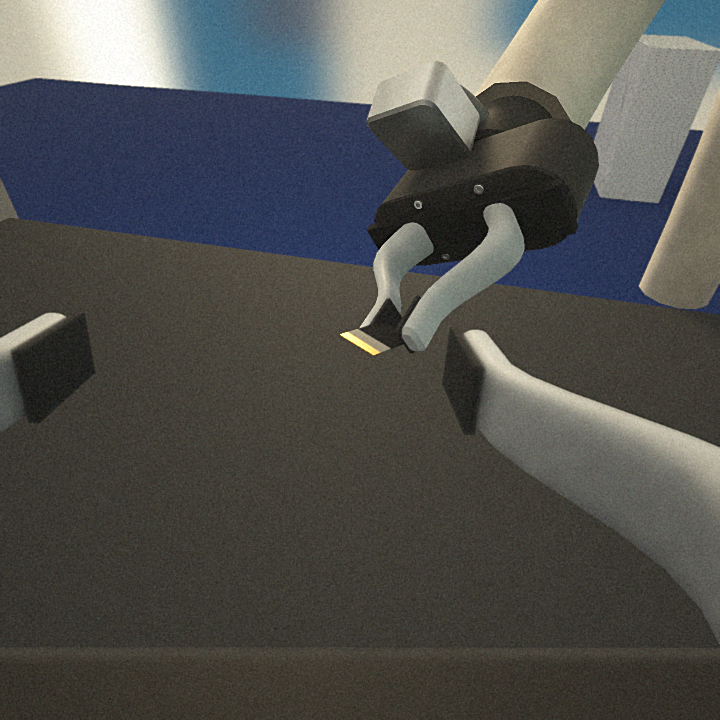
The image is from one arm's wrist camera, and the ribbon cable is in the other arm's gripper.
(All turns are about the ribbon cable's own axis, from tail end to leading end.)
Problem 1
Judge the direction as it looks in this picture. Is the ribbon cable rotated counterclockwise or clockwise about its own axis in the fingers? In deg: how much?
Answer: Clockwise, 27 degrees
